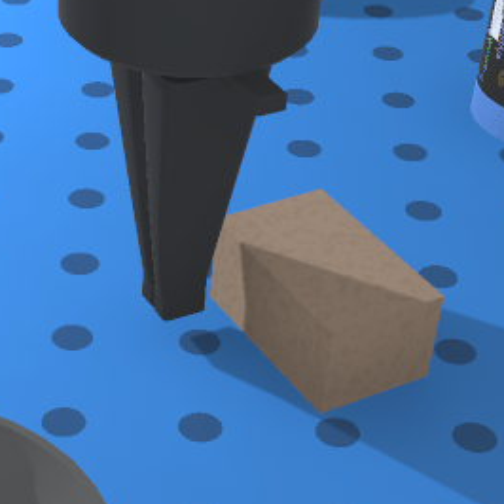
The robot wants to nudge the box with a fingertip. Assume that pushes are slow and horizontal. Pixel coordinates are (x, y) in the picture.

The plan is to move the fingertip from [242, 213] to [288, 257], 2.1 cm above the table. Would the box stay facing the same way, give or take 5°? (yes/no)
yes
